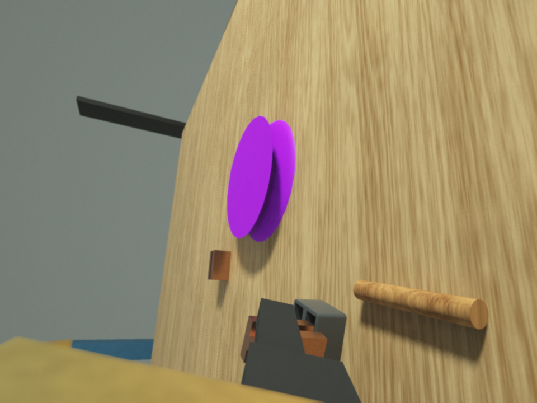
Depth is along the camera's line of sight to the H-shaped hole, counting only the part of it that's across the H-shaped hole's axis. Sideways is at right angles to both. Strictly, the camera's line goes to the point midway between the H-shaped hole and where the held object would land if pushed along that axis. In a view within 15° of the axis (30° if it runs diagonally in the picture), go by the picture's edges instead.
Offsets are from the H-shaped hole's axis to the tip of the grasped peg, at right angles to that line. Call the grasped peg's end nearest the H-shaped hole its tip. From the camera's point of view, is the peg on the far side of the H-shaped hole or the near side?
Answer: The near side

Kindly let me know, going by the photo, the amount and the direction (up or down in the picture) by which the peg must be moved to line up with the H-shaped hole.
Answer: Up, 8.4 mm

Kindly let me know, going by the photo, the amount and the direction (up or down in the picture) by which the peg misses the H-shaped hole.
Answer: Down, 8.4 mm

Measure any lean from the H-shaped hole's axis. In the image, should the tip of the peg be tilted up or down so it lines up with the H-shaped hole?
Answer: up
